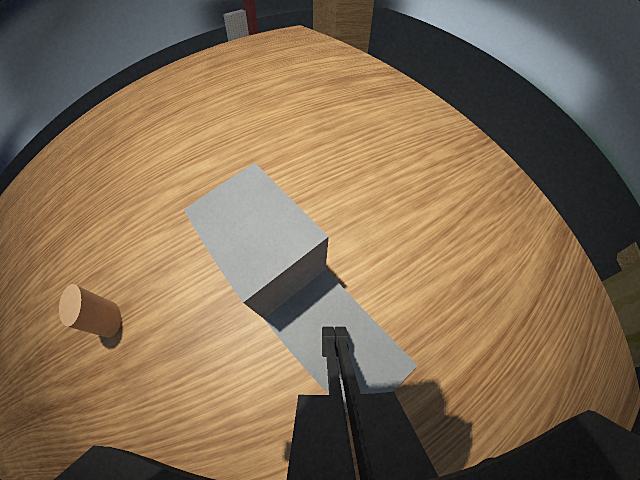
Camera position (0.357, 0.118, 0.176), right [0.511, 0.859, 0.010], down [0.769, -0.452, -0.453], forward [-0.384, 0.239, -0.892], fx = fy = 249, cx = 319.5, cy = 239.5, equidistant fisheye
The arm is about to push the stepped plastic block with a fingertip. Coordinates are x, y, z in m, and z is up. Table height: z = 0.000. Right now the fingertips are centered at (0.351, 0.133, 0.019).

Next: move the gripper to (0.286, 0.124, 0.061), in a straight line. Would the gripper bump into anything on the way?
Yes

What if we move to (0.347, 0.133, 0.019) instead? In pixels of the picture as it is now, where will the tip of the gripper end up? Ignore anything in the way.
(330, 330)

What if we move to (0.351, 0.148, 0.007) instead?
(351, 326)

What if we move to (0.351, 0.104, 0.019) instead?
(292, 359)

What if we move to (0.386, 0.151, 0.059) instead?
(409, 367)
